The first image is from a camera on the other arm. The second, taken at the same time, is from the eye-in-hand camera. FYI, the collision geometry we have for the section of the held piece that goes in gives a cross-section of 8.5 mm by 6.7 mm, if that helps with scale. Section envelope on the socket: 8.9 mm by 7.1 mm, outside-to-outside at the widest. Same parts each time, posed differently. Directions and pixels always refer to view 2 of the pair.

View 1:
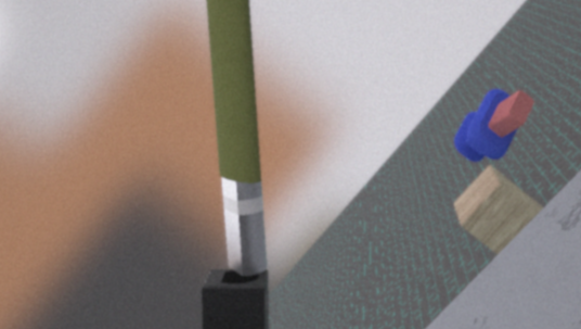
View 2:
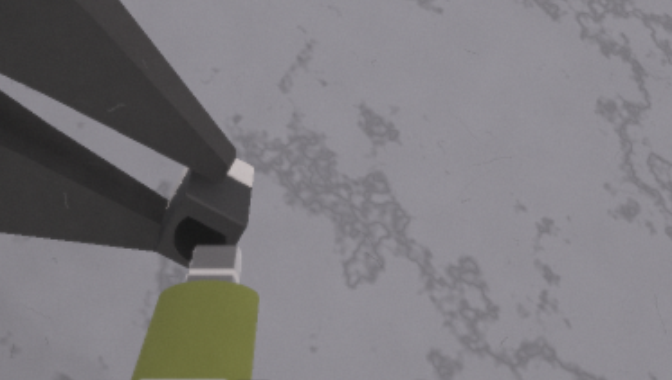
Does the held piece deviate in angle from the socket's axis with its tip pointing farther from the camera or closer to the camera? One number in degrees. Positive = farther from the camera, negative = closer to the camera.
4
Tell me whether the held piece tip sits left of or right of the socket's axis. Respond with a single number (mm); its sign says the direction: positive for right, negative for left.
3.6
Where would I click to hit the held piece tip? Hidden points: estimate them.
[217, 258]
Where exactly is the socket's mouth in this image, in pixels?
[200, 238]

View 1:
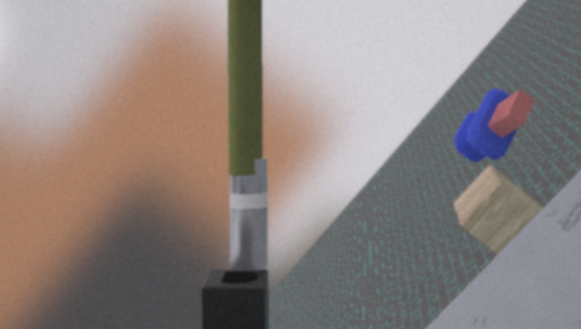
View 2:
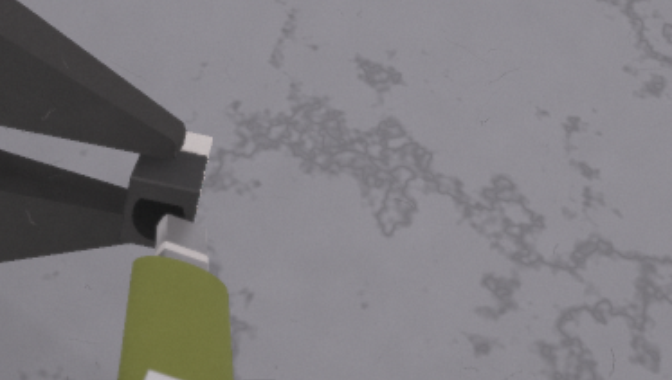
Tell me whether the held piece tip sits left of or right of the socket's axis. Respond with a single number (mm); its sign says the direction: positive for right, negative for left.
4.6
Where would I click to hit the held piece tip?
[181, 232]
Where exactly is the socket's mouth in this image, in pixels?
[158, 216]

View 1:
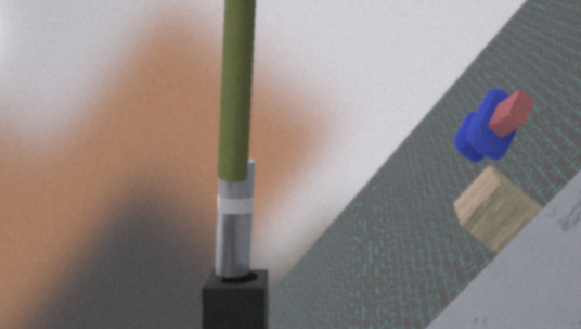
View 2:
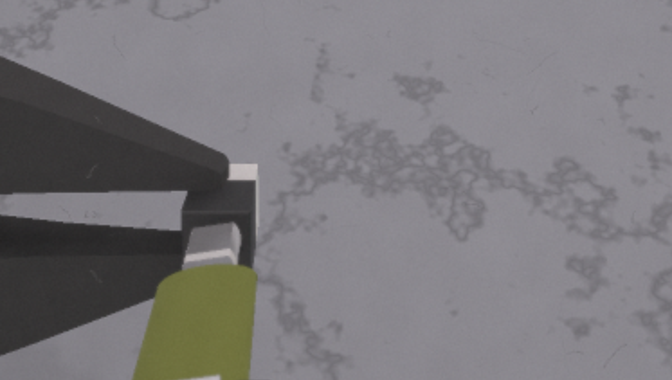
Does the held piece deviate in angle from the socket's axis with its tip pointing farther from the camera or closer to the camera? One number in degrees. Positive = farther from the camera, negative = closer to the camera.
-3
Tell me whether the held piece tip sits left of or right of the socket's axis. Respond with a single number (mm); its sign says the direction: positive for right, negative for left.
-0.4
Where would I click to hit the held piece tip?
[215, 237]
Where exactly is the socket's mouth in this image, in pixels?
[216, 244]
